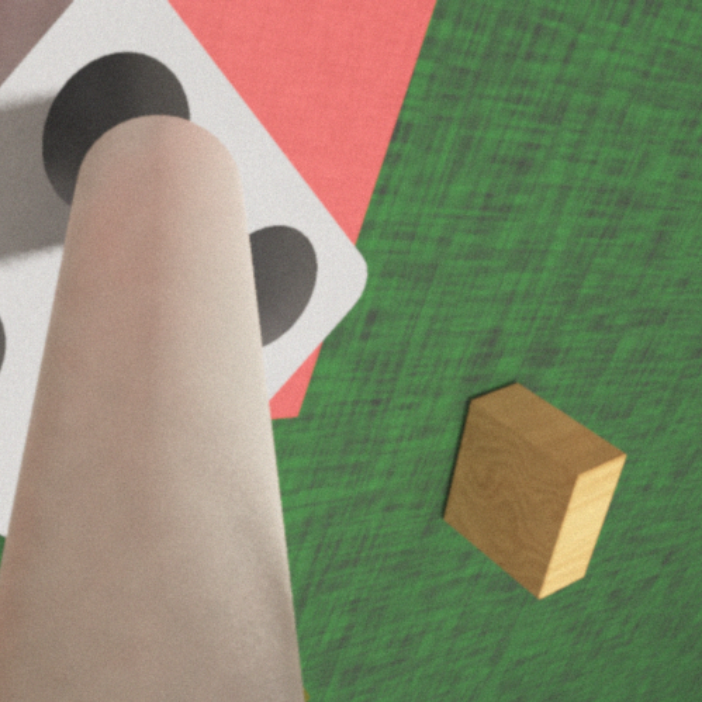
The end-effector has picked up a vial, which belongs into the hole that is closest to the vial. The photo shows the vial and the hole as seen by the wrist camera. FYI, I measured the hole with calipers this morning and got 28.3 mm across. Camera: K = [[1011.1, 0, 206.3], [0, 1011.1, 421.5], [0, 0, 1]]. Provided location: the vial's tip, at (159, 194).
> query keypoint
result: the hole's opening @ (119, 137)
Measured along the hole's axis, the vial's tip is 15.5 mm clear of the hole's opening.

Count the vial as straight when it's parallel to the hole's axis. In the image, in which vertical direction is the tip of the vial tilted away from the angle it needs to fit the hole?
Up
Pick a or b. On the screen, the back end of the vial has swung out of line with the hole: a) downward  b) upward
a
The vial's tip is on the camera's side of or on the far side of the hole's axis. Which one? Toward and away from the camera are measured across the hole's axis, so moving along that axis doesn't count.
Far side
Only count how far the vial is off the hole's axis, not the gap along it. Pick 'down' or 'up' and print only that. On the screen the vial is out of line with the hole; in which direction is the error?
down
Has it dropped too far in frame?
Yes
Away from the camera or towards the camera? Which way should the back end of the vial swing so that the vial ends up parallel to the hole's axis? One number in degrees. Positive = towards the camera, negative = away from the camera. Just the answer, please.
-24
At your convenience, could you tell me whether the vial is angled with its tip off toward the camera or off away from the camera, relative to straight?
Away
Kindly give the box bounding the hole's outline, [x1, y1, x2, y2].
[42, 51, 190, 217]
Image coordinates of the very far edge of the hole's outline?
(174, 177)
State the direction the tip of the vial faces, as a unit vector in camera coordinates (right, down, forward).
[-0.02, -0.60, 0.80]
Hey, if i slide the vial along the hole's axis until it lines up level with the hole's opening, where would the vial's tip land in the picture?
(114, 161)
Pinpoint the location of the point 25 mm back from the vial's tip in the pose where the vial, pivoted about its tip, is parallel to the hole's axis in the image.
(247, 257)
